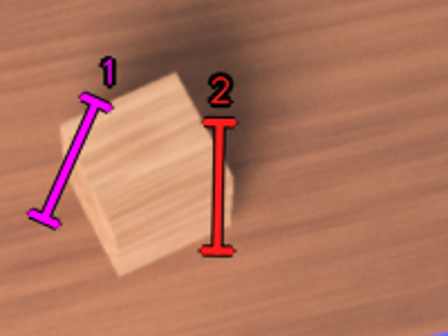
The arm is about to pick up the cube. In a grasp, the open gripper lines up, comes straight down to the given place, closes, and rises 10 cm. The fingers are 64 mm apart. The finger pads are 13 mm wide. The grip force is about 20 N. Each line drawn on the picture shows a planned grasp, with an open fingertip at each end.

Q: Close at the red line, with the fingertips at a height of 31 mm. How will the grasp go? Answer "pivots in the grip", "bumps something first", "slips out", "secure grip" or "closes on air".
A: slips out
